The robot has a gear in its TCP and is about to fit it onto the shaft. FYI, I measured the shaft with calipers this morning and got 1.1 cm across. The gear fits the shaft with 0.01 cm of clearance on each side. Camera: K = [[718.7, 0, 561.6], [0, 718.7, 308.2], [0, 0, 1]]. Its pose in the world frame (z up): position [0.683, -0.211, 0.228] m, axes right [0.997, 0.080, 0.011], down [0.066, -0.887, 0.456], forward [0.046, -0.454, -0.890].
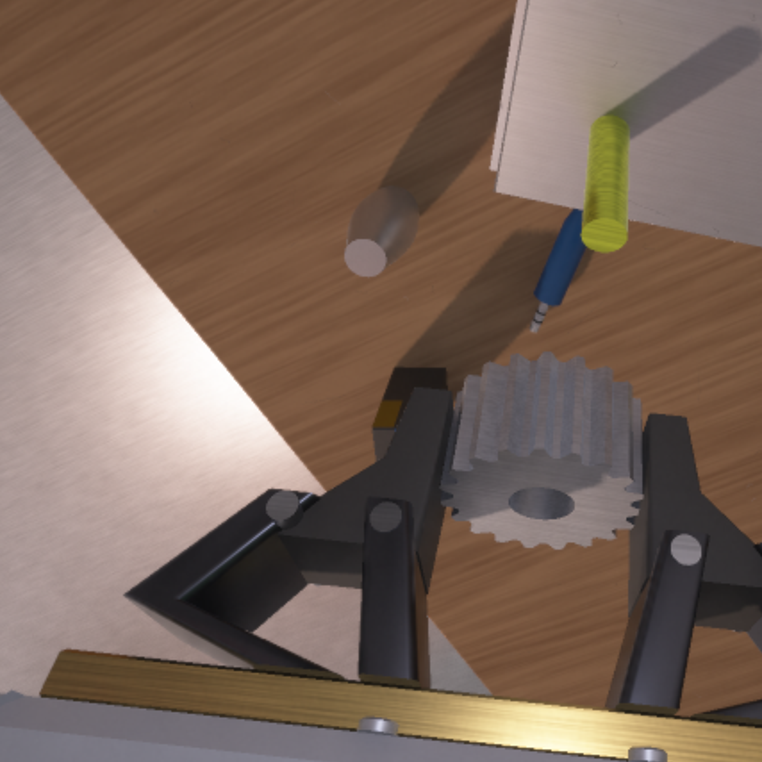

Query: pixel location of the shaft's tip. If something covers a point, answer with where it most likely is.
[604, 235]
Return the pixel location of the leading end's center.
[548, 411]
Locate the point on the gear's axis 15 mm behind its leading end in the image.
[543, 483]
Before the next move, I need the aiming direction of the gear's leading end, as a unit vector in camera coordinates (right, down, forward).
[0.05, -0.73, 0.68]
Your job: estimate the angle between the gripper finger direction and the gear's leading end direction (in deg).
4°
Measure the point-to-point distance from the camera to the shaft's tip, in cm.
17.1 cm
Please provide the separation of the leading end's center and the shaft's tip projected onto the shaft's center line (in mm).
52 mm
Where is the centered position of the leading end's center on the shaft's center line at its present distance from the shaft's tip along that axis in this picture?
[594, 425]
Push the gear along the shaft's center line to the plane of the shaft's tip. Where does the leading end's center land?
[568, 221]
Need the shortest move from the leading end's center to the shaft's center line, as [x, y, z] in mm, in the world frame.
[8.9, -3.2, -0.8]
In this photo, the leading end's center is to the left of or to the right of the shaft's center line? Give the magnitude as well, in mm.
Left, 9 mm
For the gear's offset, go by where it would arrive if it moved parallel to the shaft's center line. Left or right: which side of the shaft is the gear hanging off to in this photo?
left
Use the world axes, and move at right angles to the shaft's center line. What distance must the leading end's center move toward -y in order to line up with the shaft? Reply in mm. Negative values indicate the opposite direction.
3
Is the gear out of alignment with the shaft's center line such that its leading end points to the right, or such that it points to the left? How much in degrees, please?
Left, 1°
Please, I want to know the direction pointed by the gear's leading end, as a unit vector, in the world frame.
[0.03, 0.34, -0.94]
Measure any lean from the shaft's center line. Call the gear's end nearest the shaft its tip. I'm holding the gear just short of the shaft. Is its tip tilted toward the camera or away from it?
Away from the camera.
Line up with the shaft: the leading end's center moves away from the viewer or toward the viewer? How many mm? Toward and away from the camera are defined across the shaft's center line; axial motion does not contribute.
Away, 4 mm
